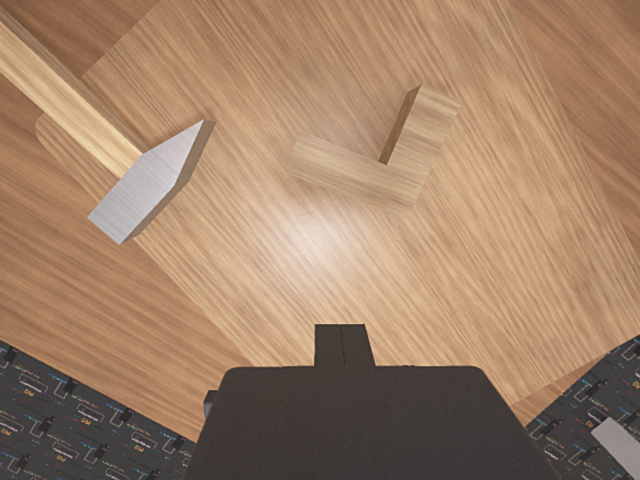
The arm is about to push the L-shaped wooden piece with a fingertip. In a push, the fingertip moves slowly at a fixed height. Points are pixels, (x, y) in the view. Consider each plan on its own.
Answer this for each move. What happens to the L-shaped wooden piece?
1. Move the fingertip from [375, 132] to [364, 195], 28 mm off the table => It slides, and turns counterclockwise by about 20° (seen from above).
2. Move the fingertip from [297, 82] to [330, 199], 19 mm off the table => It slides, and turns counterclockwise by about 45° (seen from above).
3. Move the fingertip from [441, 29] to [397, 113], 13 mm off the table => It slides along with almost no turn.
